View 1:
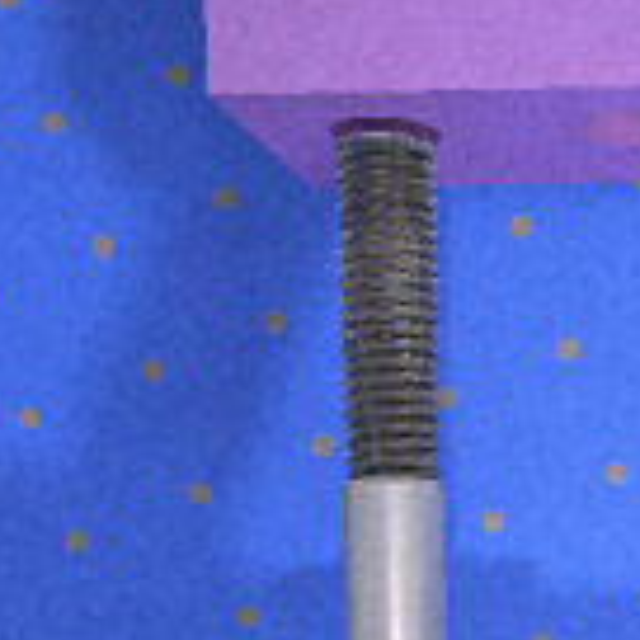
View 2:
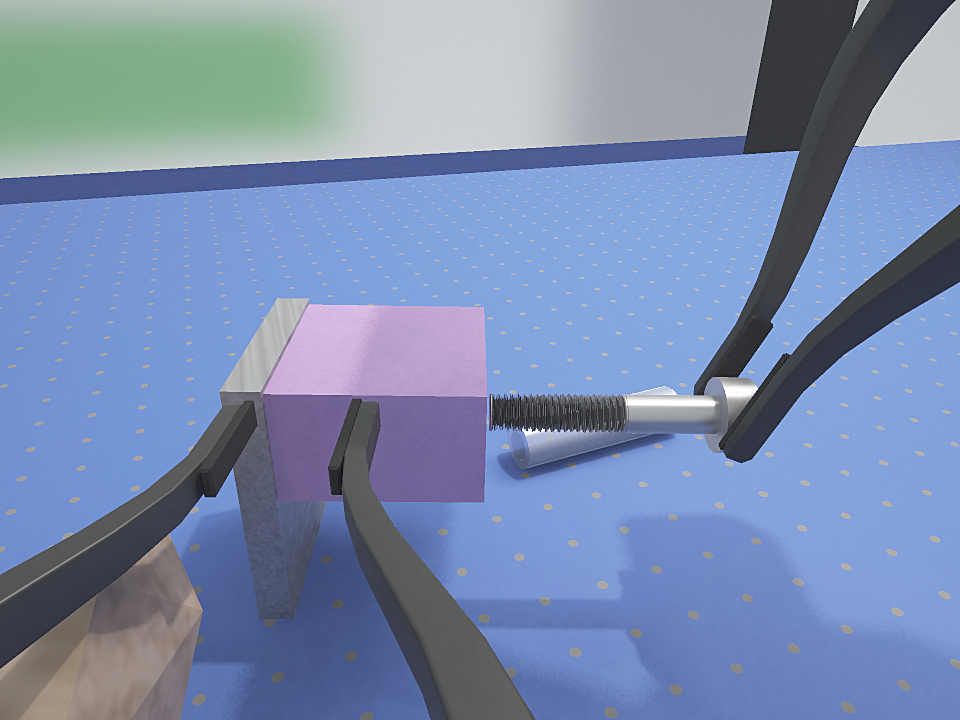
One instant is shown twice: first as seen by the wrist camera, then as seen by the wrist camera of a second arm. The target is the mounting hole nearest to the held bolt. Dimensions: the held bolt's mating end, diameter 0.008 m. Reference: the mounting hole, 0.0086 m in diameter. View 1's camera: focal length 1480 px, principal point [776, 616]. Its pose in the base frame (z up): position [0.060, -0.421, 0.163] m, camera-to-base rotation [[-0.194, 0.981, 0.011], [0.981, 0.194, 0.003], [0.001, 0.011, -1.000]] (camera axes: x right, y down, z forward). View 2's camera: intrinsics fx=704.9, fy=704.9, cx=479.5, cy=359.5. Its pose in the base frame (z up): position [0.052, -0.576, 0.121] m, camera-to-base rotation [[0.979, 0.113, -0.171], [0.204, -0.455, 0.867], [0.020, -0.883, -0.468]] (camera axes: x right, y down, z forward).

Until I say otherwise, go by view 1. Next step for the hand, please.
It's lined up and straight, so push it straight in.
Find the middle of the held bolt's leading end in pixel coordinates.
[385, 145]
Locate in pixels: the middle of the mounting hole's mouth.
[385, 134]
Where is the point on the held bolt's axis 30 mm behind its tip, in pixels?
[394, 524]
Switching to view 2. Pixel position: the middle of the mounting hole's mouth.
[485, 412]
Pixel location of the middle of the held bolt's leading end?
[489, 412]
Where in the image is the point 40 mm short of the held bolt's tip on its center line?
[688, 414]
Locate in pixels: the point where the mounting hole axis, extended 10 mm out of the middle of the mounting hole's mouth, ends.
[534, 412]
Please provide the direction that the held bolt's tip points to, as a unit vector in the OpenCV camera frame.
[-1.00, -0.01, -0.02]
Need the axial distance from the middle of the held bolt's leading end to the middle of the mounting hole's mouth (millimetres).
1 mm
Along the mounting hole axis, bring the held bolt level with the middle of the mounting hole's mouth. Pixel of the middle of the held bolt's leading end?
[485, 412]
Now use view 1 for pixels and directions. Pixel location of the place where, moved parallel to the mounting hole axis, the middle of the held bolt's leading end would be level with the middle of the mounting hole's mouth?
[385, 134]
